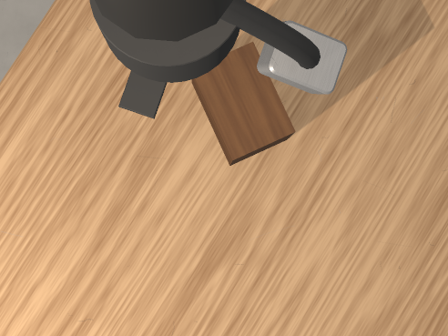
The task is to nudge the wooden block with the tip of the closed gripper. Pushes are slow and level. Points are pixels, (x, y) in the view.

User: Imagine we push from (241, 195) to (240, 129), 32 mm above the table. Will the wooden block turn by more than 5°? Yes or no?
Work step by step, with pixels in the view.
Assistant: In the view, it goes mostly up.
The center of mass is at (241, 106).
The push's line passes through the center of mass.
Pushing up, through the center of mass, slides it with almost no turn.
Answer: No
